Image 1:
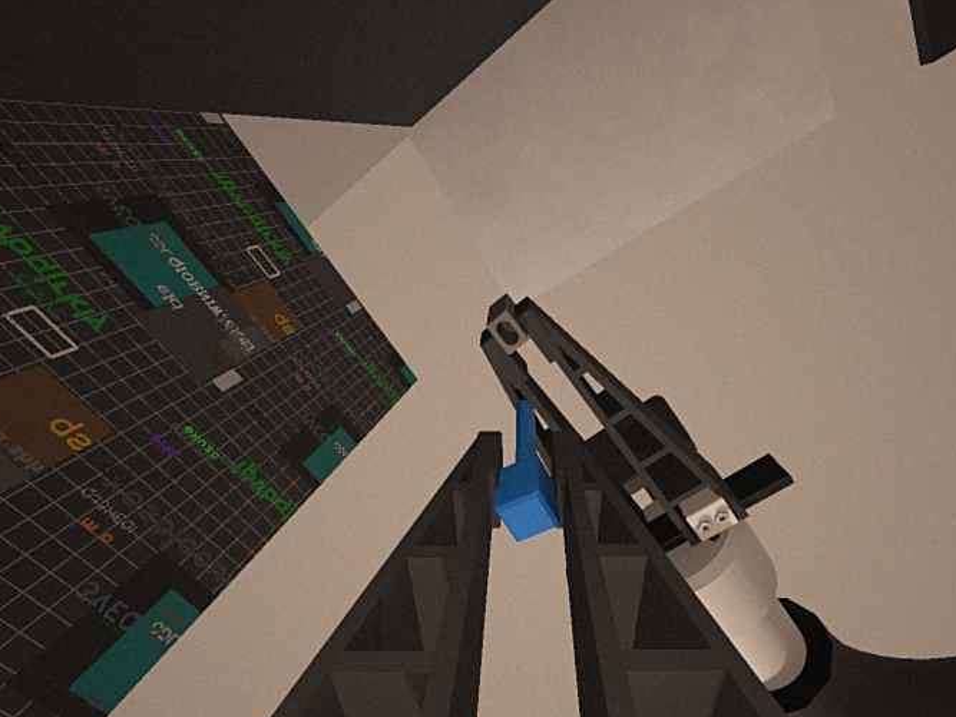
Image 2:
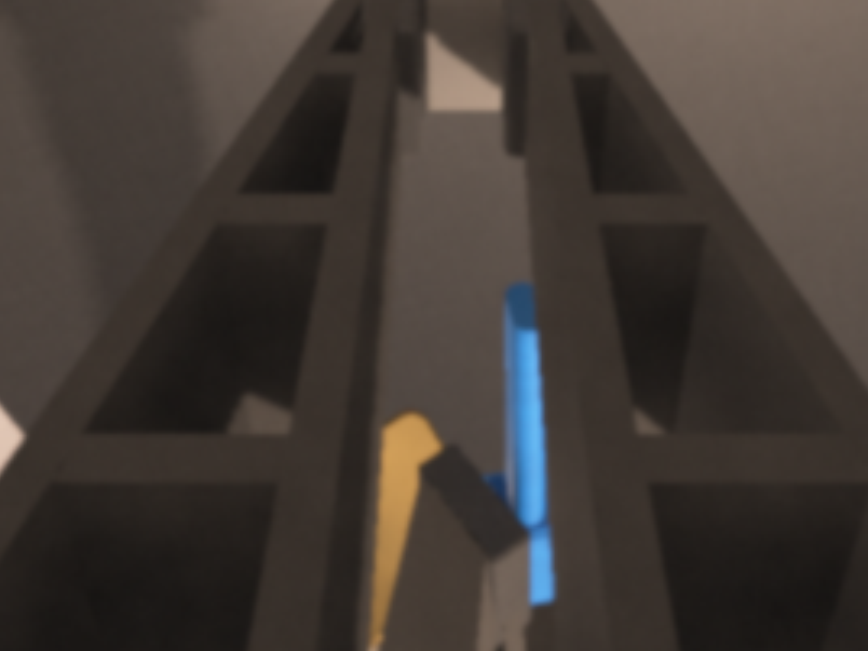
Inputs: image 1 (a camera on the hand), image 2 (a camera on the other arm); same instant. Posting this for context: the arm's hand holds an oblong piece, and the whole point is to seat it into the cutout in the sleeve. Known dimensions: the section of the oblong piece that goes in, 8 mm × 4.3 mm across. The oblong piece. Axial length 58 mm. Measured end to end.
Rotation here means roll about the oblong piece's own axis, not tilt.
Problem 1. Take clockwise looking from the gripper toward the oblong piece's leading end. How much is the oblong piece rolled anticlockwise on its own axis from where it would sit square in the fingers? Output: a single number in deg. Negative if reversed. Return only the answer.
26.7

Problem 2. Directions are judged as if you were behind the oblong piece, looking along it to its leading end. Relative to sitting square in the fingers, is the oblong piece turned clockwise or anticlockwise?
Anticlockwise

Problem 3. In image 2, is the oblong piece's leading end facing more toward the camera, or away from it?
Toward
